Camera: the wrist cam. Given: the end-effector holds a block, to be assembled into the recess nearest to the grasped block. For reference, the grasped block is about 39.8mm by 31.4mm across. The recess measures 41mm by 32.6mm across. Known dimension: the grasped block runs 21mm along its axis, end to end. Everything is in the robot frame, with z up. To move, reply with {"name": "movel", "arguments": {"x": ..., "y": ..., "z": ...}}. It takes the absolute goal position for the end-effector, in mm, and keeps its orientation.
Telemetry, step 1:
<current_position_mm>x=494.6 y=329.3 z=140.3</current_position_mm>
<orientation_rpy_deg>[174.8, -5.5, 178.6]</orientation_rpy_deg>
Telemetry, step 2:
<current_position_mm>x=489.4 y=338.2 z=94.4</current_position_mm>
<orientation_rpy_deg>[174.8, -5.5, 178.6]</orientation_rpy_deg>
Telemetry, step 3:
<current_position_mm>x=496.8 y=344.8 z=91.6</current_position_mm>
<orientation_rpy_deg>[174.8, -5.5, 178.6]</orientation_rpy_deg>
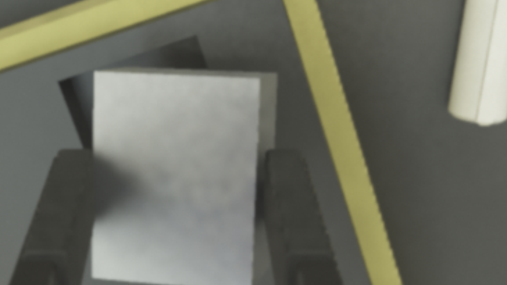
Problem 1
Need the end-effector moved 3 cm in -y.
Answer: {"name": "movel", "arguments": {"x": 496.8, "y": 314.8, "z": 91.6}}
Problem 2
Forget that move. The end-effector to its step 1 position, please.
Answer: {"name": "movel", "arguments": {"x": 494.6, "y": 329.3, "z": 140.3}}
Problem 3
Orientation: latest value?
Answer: [174.8, -5.5, 178.6]
